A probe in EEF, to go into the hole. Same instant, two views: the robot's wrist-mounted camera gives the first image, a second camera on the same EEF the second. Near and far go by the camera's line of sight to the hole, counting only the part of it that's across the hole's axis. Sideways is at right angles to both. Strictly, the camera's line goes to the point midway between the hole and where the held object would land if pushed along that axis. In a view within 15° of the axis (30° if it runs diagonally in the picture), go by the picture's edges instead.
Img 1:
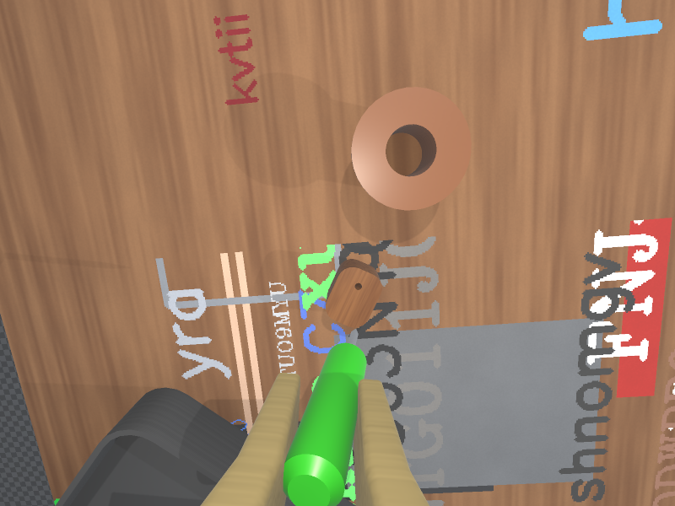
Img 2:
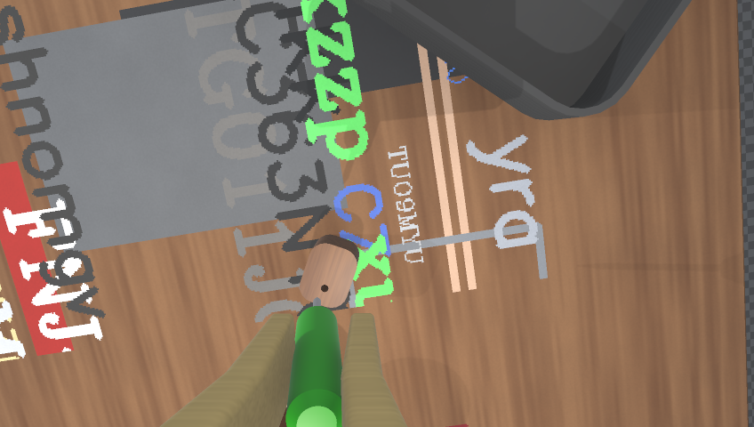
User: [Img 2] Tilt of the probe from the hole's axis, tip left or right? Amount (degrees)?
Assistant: left, 8°
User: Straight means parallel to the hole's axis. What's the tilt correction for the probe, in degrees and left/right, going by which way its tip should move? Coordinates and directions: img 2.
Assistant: 8° right
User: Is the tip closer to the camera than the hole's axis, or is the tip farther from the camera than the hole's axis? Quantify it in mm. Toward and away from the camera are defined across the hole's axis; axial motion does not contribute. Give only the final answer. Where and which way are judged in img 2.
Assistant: closer, 7 mm
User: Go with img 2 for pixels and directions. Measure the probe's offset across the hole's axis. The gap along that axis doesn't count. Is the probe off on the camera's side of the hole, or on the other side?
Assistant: the camera's side
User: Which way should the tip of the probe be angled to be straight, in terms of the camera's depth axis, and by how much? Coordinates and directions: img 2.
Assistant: Toward the camera, 4°
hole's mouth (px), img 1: (358, 286)
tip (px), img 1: (355, 329)
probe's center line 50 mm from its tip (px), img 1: (326, 431)
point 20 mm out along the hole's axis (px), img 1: (360, 303)
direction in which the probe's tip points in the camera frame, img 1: [0.18, -0.20, 0.96]
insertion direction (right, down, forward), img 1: [0.04, -0.20, 0.98]
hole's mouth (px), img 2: (324, 288)
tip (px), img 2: (317, 297)
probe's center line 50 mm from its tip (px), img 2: (316, 380)
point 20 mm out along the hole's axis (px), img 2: (316, 308)
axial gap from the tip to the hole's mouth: 27 mm
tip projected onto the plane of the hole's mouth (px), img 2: (327, 271)
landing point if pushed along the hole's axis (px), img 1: (353, 301)
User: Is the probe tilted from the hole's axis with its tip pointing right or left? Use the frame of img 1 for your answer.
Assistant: right
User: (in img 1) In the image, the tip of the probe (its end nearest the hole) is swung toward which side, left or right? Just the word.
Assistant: right
